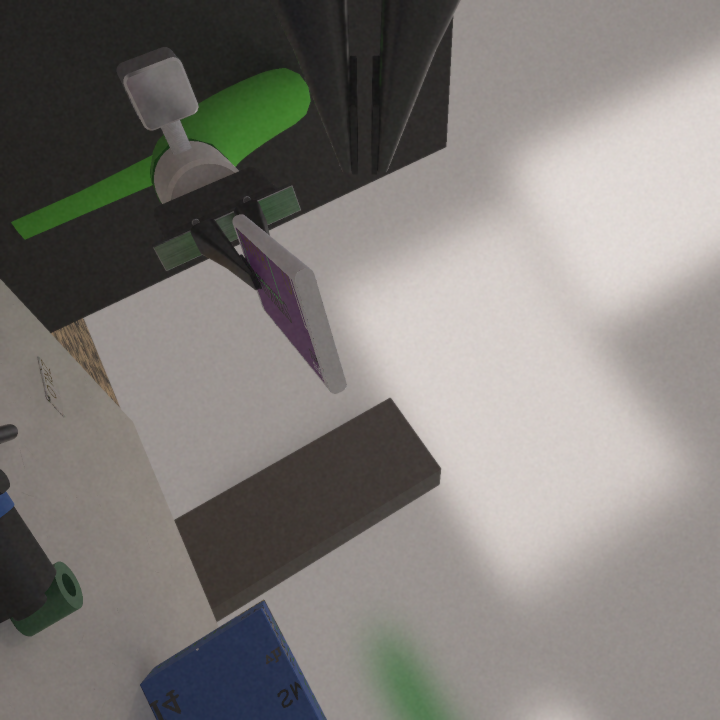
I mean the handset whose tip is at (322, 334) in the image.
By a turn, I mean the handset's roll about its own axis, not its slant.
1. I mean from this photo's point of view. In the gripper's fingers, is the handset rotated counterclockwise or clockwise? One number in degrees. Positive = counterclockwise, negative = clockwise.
-5

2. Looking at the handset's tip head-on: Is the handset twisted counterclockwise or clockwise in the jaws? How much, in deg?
5° clockwise
